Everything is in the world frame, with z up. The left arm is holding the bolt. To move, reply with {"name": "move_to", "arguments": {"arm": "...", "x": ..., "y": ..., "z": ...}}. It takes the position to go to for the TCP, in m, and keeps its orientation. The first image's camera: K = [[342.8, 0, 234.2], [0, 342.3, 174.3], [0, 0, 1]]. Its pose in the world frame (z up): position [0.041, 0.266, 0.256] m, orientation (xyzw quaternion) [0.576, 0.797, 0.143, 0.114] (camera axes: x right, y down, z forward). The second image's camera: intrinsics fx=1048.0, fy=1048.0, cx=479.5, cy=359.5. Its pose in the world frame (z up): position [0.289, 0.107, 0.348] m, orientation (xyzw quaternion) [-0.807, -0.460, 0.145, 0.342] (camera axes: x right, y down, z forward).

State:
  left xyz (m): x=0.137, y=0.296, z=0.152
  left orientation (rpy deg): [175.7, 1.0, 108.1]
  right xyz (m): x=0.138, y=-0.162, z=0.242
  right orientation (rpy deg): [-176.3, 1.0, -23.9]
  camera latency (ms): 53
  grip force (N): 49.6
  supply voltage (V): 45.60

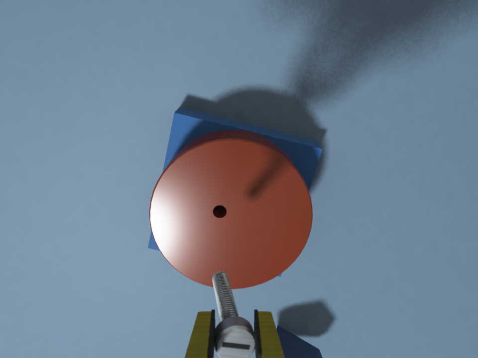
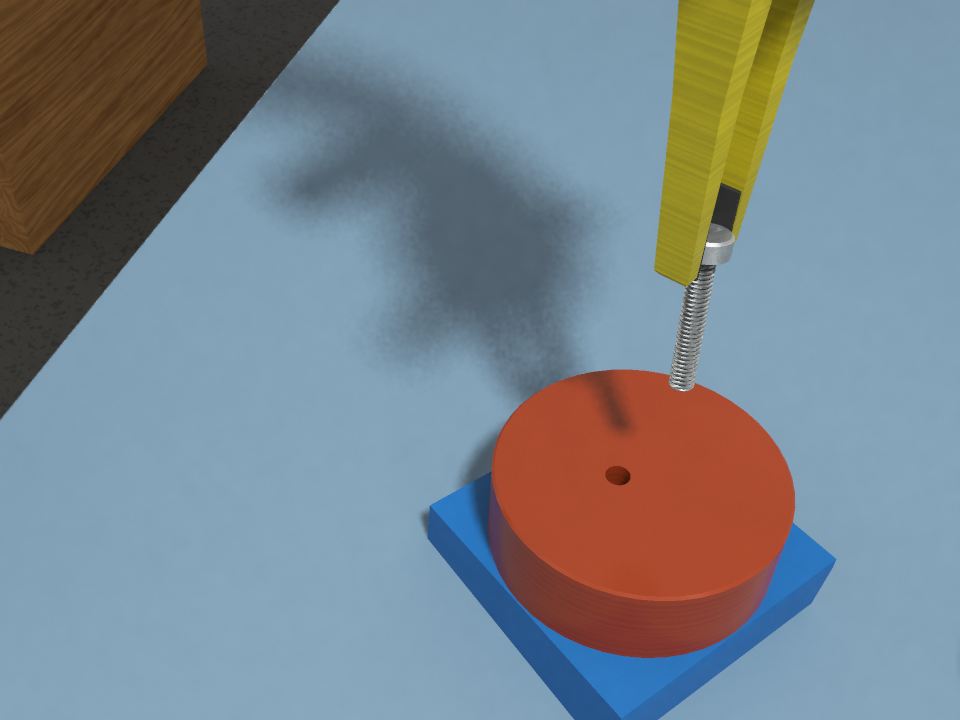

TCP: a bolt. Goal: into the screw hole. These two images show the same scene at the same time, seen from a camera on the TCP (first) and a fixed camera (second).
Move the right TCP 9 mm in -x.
{"name": "move_to", "arguments": {"arm": "right", "x": 0.129, "y": -0.162, "z": 0.242}}
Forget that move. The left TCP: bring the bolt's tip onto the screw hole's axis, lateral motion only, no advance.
{"name": "move_to", "arguments": {"arm": "left", "x": 0.124, "y": 0.290, "z": 0.151}}
